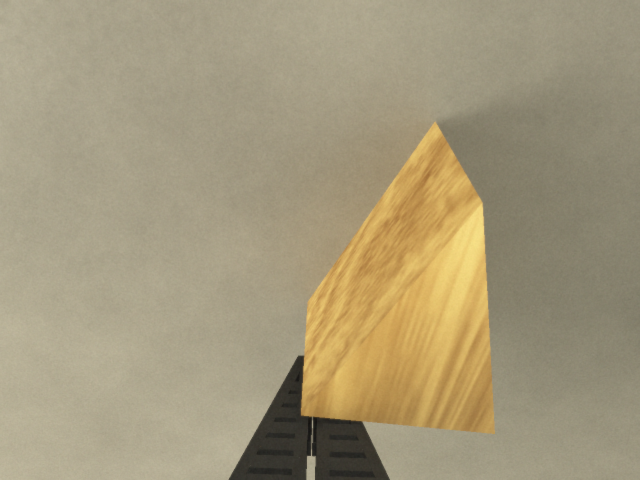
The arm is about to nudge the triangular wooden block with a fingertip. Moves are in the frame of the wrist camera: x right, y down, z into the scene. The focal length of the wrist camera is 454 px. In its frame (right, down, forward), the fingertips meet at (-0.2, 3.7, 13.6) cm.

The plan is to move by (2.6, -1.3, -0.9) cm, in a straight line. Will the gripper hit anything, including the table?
Yes
